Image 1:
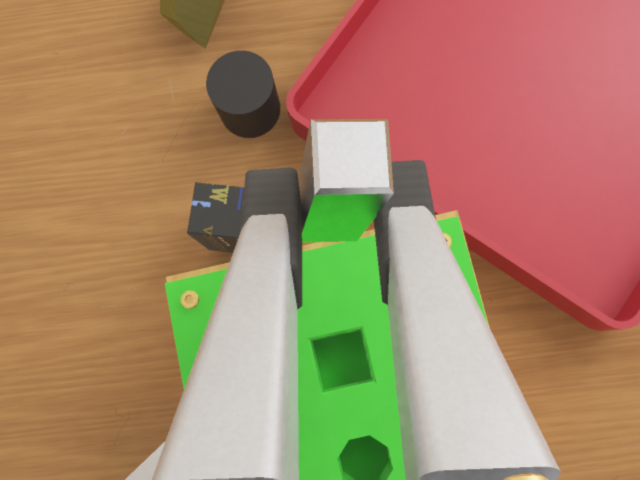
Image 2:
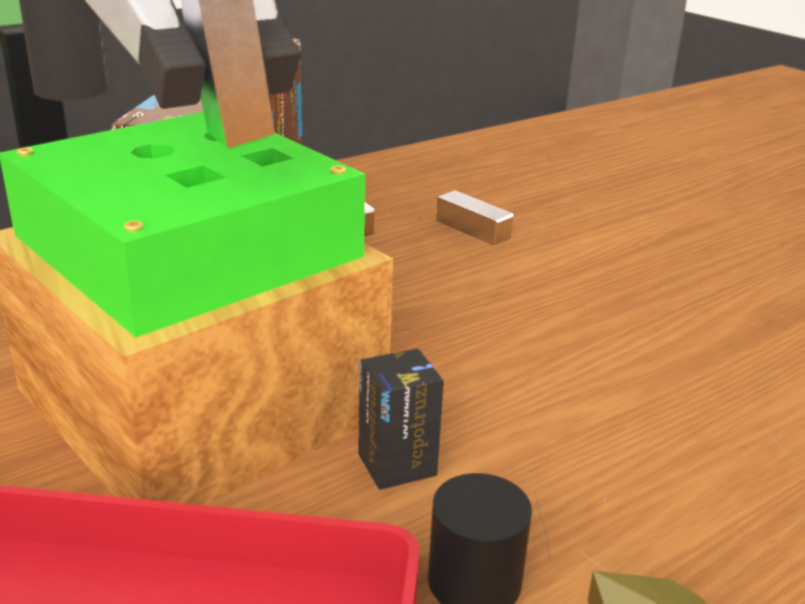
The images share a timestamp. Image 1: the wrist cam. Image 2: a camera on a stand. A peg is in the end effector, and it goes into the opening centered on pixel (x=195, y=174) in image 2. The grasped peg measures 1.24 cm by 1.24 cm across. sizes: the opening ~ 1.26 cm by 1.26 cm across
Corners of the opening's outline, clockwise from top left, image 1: (309, 339), (361, 328), (373, 381), (321, 392)
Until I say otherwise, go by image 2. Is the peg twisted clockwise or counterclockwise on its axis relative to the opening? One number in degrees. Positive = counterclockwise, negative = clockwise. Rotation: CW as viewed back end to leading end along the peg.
-10
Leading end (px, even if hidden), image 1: (326, 214)
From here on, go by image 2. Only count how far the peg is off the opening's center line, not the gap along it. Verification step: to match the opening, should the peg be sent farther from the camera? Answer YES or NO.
YES
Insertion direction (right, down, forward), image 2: [-0.04, 0.87, 0.49]
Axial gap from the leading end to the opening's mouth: 20 mm
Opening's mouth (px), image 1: (341, 360)
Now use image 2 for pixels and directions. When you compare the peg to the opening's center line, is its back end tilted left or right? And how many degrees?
7° left
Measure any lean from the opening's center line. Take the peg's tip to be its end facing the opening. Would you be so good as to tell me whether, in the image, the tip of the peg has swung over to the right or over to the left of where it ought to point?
It has swung 7° over to the right.
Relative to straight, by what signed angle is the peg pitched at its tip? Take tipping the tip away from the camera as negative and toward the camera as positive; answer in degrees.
-4°
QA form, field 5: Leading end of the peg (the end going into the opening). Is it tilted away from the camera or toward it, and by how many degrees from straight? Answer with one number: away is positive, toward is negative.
4°
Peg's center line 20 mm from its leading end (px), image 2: (226, 55)
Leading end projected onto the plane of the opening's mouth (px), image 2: (245, 213)
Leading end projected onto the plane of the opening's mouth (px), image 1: (328, 232)
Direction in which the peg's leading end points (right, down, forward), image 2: [0.07, 0.82, 0.57]
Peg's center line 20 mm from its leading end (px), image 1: (338, 187)
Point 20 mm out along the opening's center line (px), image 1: (341, 361)
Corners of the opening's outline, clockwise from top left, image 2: (163, 173), (203, 163), (227, 176), (187, 186)
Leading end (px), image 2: (241, 136)
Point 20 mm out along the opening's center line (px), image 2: (189, 104)
